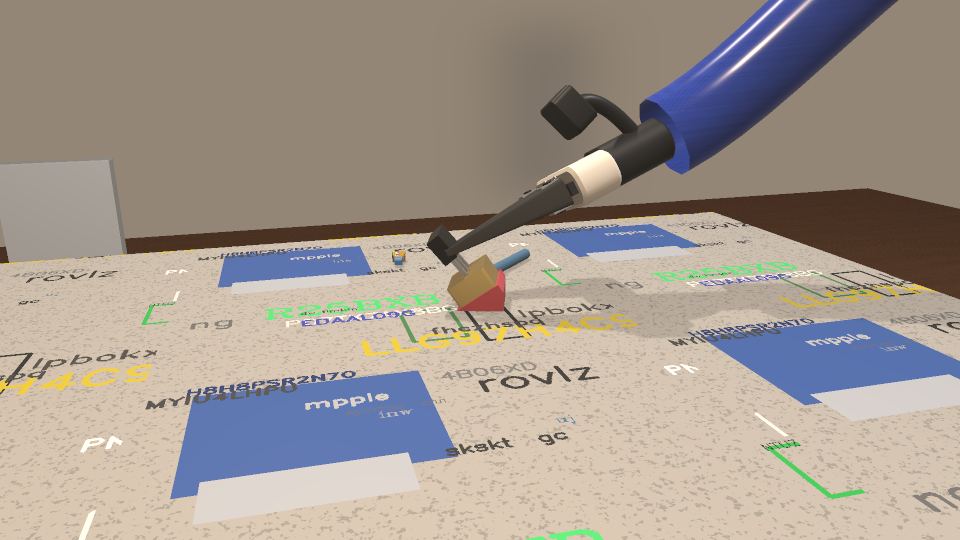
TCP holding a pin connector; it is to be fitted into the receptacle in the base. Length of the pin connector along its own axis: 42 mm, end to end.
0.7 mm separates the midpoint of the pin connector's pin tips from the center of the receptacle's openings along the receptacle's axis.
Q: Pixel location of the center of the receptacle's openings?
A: (467, 271)

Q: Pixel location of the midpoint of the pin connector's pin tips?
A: (466, 270)

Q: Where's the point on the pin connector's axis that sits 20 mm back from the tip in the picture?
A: (451, 253)

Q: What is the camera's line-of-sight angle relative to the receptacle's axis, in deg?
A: 79

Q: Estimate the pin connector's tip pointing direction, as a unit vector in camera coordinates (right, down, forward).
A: [0.65, 0.73, 0.21]

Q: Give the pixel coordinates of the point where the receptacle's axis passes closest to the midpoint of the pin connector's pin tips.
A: (466, 270)

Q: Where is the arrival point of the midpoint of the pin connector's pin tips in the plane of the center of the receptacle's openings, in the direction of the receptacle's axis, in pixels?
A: (467, 271)

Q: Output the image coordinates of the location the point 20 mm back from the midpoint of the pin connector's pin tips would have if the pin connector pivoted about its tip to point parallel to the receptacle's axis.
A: (453, 251)

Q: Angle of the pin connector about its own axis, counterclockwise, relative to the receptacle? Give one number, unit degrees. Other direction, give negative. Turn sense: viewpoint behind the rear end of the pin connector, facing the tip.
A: 0

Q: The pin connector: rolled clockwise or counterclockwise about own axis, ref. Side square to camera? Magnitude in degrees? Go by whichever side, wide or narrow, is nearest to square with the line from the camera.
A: 15° clockwise

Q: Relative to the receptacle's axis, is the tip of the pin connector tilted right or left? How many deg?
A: 6° right

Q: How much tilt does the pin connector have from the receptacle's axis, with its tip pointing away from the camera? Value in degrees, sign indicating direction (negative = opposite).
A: 0

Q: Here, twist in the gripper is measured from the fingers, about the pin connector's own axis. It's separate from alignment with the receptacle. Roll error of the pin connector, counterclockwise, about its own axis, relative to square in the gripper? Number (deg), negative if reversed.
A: -21

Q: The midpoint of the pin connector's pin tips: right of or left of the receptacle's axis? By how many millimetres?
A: 0.1 mm right

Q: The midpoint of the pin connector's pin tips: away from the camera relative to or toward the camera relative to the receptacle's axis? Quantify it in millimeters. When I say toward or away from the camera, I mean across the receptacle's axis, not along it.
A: Unclear from this view: somewhere between 15.0 mm toward and 5.0 mm away. A closer look or another angle would help.
